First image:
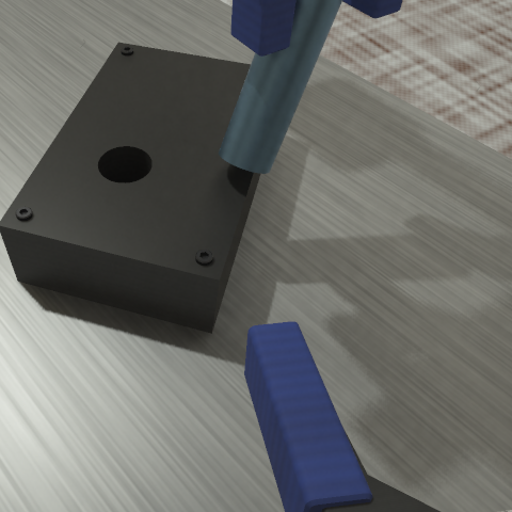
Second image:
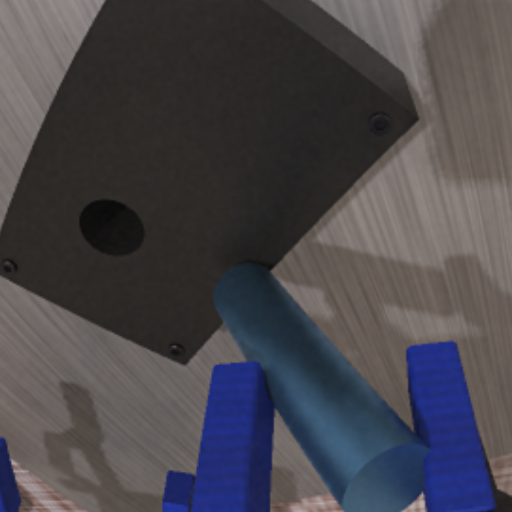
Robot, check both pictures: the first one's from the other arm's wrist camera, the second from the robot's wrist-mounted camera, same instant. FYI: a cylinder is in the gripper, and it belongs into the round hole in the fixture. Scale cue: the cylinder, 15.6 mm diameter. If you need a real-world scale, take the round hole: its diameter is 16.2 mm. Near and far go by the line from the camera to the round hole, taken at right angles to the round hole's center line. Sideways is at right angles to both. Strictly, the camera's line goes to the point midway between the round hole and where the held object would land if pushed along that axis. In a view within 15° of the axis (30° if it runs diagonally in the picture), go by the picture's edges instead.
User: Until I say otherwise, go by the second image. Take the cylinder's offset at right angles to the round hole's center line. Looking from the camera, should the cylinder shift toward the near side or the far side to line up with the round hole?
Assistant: Near side
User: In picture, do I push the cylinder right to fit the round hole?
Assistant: No
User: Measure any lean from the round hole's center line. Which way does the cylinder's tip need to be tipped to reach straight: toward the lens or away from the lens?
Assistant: Toward the lens, by 24°.
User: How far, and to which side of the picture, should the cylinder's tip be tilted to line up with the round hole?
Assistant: 17° to the right
